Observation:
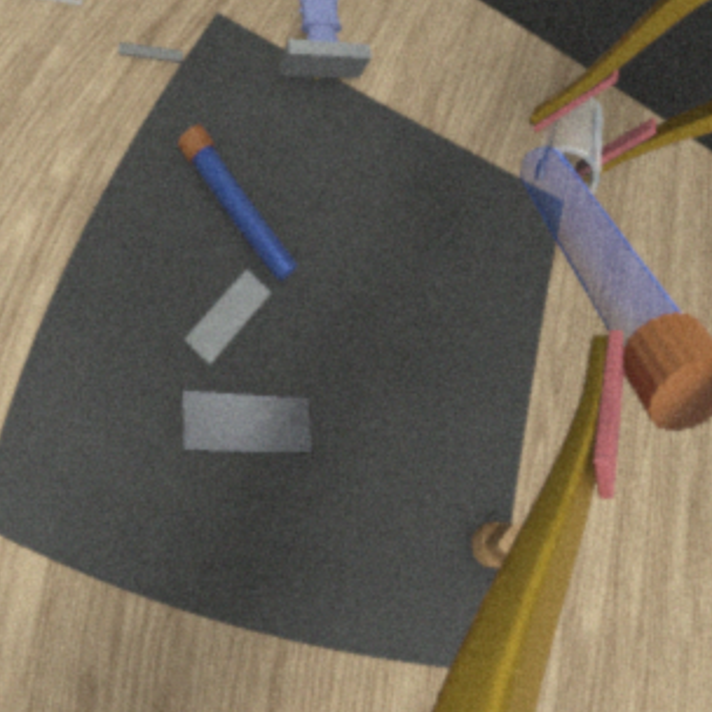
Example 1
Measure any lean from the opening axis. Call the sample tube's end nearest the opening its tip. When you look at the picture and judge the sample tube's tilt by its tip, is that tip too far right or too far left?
The tip is too far left.
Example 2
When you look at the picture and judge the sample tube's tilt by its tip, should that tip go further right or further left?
The tip should go further right.
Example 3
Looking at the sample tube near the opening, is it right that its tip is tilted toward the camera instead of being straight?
No
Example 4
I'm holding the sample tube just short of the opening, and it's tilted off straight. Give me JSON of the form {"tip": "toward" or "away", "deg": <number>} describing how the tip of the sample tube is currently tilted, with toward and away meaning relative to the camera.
{"tip": "away", "deg": 6.0}
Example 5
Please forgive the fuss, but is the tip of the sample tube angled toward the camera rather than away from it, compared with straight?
No
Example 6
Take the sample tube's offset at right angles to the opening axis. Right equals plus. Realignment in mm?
8 mm
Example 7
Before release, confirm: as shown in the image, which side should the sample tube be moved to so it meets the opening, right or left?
Right
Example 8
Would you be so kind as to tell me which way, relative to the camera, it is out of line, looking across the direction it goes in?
Toward the camera
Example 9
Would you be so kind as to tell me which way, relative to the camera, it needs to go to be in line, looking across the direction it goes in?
Away from the camera
